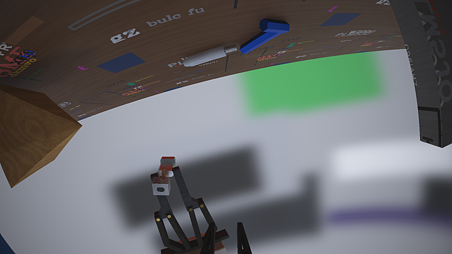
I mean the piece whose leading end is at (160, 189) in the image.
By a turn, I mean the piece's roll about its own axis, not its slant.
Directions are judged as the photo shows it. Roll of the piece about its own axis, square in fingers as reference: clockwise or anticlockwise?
Clockwise
